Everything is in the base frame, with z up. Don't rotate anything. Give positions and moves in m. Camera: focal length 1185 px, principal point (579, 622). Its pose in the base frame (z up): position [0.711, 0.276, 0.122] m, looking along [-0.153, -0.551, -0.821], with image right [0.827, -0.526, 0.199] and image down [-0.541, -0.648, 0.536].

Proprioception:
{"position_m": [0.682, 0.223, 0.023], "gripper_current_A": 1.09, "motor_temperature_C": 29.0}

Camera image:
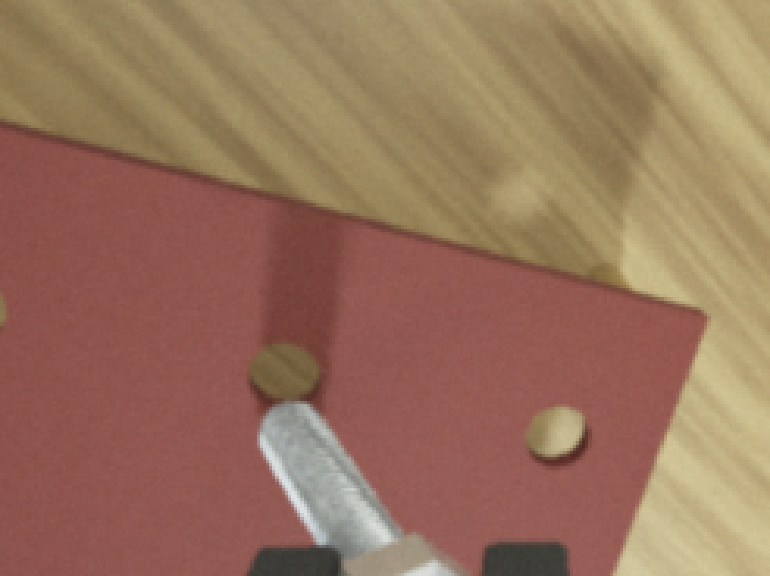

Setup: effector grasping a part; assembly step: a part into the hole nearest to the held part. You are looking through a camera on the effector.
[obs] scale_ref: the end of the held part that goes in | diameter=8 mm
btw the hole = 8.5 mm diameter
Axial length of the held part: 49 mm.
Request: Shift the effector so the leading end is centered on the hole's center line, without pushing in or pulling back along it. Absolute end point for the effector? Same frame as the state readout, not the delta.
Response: [0.685, 0.228, 0.023]
